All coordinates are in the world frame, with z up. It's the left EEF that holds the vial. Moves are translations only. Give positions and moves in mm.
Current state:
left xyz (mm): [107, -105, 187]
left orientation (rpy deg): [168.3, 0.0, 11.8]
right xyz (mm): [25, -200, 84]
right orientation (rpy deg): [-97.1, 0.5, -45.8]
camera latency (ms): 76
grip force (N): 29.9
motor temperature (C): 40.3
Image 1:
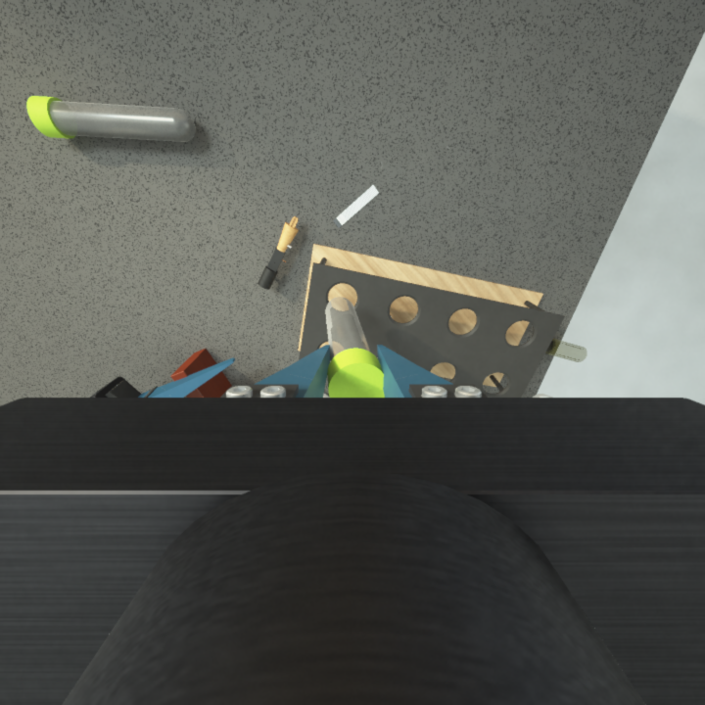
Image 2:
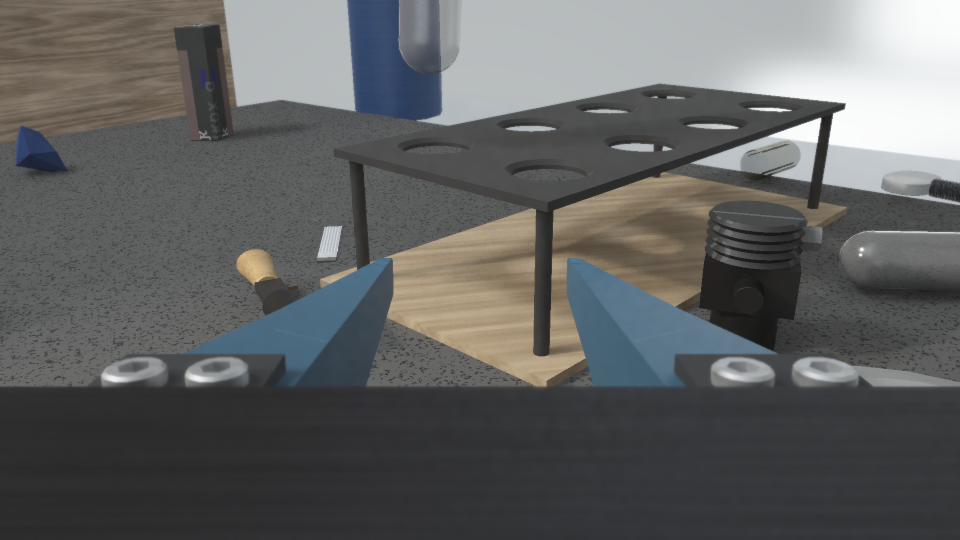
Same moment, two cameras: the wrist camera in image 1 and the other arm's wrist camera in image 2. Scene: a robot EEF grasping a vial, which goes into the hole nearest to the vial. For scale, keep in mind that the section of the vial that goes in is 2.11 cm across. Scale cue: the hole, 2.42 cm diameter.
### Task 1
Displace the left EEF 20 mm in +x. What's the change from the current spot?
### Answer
[20, 0, 0]
